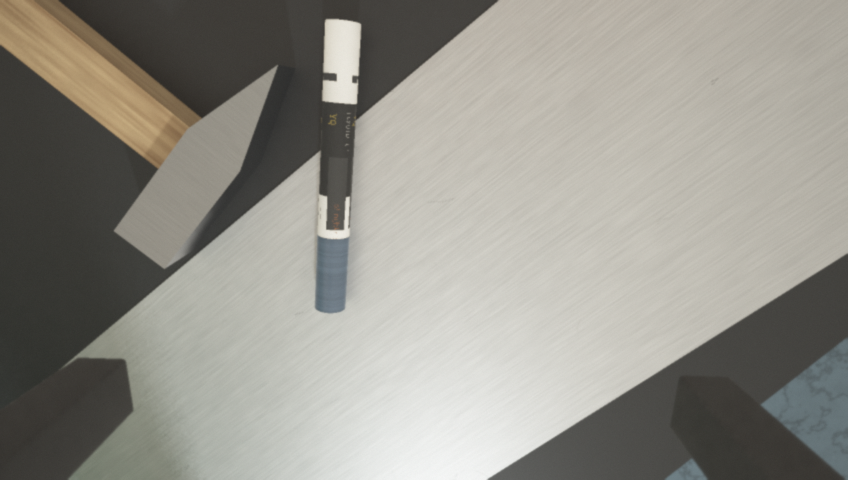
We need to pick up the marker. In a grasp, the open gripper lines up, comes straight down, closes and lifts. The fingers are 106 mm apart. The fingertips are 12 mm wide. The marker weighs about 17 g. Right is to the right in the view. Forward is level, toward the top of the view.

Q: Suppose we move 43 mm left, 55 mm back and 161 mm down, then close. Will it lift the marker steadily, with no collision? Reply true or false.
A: false

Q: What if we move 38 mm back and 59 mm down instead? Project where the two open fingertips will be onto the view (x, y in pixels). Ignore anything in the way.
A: [252, 387] and [575, 397]

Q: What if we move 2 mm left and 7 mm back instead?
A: [128, 416] and [661, 433]

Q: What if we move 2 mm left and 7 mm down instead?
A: [139, 366] and [645, 381]
